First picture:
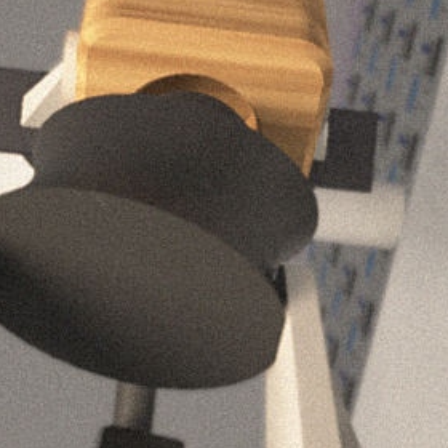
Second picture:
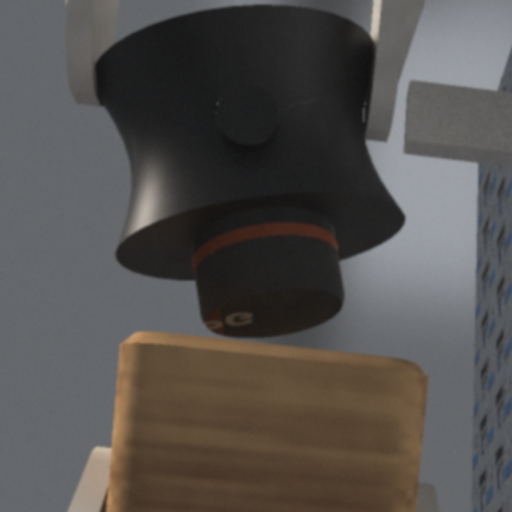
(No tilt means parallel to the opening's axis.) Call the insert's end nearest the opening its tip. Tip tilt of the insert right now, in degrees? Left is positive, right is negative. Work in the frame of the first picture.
-13°
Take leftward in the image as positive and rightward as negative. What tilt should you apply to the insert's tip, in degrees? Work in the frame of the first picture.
13°
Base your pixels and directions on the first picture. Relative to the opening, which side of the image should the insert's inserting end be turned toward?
Left
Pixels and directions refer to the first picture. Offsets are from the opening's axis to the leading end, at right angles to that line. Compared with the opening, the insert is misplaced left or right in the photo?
Right
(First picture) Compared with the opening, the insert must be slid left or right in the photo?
Left
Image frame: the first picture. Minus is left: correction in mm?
-0.8 mm
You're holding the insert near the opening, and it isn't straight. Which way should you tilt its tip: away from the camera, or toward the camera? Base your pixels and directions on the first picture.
toward
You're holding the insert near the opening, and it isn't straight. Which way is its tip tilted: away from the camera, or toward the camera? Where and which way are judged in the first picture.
away
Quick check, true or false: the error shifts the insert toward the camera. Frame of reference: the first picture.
True
